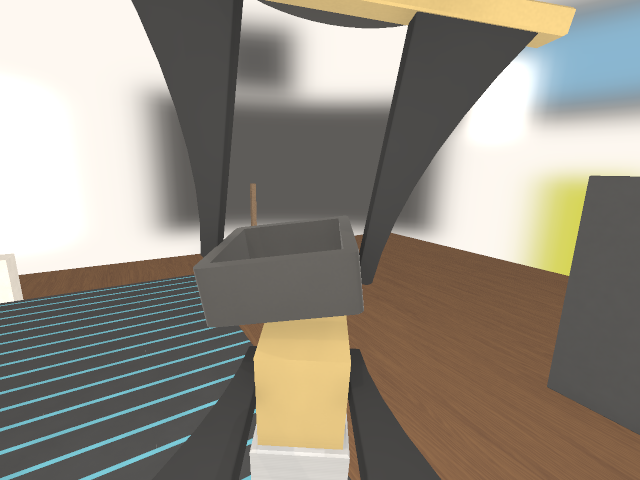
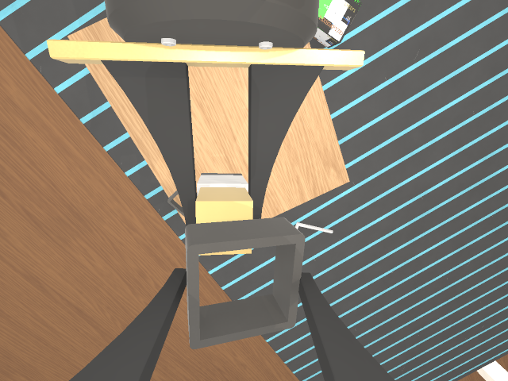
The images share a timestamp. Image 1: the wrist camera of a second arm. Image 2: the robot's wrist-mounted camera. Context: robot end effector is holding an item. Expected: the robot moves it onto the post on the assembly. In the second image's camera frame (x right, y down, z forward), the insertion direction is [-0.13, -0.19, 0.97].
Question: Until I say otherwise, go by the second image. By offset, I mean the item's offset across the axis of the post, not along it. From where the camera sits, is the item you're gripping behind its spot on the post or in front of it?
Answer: Behind
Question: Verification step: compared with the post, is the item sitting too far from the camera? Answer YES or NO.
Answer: YES
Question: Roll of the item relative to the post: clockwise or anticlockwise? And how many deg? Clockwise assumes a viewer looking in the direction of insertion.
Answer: 0°
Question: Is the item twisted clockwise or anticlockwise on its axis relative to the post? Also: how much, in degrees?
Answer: 0°
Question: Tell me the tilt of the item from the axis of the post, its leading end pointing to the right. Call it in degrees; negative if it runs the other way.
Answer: -8
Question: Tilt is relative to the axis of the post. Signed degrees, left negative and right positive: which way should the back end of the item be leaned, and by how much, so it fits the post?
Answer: -8°
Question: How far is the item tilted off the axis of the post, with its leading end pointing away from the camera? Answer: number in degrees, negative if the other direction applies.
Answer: -6
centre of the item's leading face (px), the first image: (292, 286)
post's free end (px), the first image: (305, 329)
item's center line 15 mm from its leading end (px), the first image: (285, 242)
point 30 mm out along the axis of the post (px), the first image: (308, 230)
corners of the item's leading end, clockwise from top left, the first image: (245, 268), (351, 257), (365, 314), (204, 328)
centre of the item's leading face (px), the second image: (237, 265)
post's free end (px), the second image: (224, 228)
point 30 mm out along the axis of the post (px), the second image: (227, 262)
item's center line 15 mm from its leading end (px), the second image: (246, 288)
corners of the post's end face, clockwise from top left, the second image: (195, 201), (253, 201), (251, 253), (196, 255)
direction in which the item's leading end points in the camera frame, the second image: [-0.29, -0.27, 0.92]
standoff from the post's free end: 5 mm
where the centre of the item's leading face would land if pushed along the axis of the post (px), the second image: (236, 260)
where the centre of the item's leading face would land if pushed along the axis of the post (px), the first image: (292, 299)
